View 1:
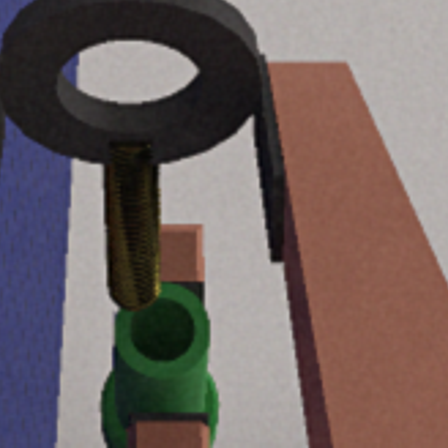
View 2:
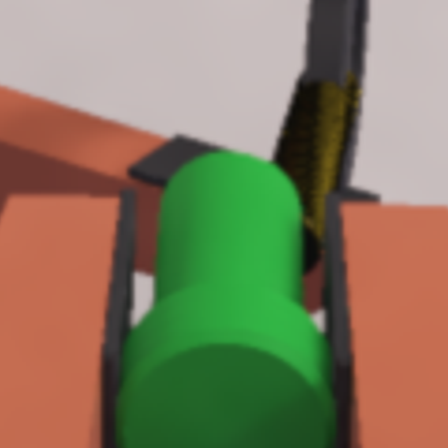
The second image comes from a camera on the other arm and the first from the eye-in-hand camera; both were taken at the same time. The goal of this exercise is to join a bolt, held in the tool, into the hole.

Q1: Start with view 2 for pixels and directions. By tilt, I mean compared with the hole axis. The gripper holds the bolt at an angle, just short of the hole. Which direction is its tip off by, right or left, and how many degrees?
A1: Left, 8 degrees

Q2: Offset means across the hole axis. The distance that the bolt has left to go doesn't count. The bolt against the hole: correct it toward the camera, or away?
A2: toward the camera

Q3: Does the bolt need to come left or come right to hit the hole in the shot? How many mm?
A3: Left, 3.4 mm
